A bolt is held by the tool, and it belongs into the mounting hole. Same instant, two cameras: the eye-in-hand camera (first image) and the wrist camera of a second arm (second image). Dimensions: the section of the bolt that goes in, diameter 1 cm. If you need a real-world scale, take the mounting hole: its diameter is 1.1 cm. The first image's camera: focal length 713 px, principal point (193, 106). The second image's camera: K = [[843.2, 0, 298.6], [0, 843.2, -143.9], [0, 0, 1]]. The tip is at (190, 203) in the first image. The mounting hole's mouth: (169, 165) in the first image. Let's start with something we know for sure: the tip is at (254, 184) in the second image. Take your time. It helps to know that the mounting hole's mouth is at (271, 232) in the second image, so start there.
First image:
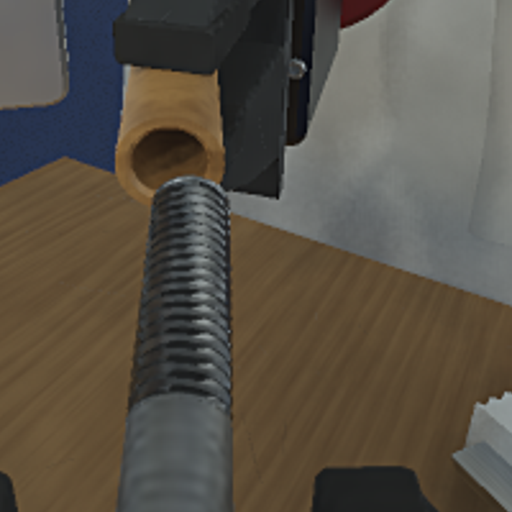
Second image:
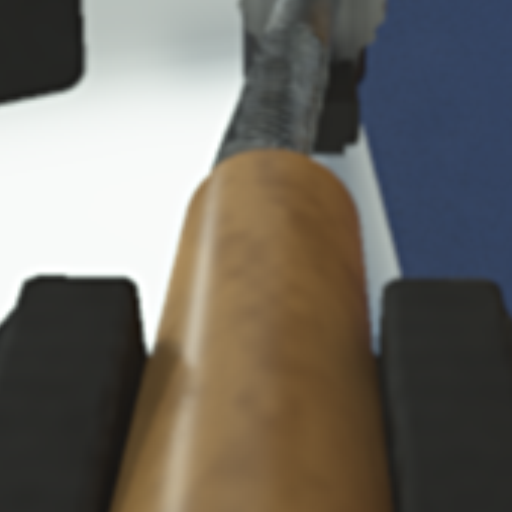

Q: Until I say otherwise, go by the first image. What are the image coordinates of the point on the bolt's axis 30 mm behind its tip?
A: (179, 429)
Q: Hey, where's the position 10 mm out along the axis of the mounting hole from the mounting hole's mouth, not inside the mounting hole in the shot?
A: (167, 206)
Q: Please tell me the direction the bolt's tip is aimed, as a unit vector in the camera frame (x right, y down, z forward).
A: [0.03, -0.57, 0.82]
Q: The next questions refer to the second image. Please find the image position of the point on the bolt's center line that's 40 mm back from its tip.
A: (303, 25)
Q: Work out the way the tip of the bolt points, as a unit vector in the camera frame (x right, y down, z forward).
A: [-0.13, 0.21, -0.97]
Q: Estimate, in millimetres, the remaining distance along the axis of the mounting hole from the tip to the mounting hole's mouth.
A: 12 mm
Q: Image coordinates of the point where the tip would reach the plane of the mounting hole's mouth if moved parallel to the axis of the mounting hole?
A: (246, 263)
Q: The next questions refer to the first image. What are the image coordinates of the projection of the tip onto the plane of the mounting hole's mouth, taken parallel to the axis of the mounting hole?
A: (190, 151)
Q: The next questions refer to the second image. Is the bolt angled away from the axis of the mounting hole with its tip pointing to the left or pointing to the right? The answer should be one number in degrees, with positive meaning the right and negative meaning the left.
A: -7
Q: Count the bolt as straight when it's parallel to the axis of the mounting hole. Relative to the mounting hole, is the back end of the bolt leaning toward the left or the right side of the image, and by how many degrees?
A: Toward the right side, 7 degrees
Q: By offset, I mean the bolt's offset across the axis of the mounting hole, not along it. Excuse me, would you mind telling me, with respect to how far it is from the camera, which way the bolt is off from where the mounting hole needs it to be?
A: Too far from the camera
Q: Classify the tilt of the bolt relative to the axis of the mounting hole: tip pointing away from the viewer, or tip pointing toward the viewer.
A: Away
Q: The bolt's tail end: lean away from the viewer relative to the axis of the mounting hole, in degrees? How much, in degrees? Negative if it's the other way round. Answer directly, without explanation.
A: -3
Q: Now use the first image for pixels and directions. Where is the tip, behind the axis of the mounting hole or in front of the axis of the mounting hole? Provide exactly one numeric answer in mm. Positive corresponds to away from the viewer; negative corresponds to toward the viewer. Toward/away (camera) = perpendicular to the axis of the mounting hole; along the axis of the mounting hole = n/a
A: -2
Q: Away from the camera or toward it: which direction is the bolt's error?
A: Toward the camera.
